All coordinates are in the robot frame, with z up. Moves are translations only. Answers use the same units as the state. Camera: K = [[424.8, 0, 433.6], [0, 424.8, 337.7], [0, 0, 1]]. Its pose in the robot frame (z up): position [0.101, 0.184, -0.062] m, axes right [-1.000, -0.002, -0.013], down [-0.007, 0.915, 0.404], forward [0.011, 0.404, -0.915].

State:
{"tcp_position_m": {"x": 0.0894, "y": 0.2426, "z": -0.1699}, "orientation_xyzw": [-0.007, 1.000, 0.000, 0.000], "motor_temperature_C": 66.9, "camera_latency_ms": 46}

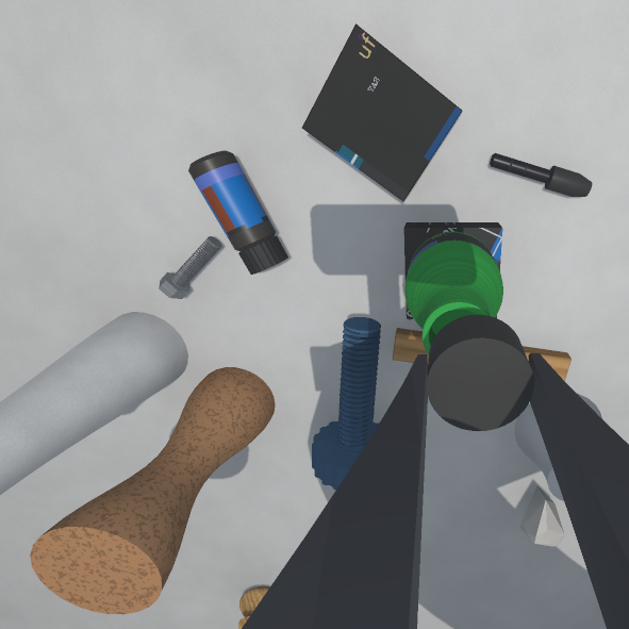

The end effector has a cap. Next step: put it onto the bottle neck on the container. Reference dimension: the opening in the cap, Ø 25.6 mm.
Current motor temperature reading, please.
66.9 C
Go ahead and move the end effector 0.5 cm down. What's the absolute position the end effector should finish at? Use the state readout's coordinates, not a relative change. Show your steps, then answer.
Now at {"x": 0.0894, "y": 0.2426, "z": -0.1699}
Move by {"x": 0.0000, "y": 0.0000, "z": -0.0050}
x: 0.0894 + 0.0000 = 0.0894
y: 0.2426 + 0.0000 = 0.2426
z: -0.1699 - 0.0050 = -0.1749
So: {"x": 0.0894, "y": 0.2426, "z": -0.1749}
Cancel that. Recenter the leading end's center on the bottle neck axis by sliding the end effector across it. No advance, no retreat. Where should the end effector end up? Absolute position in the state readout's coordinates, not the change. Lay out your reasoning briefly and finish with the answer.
Now at {"x": 0.0894, "y": 0.2426, "z": -0.1699}
Move by {"x": 0.0046, "y": 0.0004, "z": 0.0000}
x: 0.0894 + 0.0046 = 0.0940
y: 0.2426 + 0.0004 = 0.2430
z: -0.1699 + 0.0000 = -0.1699
So: {"x": 0.0940, "y": 0.2430, "z": -0.1699}
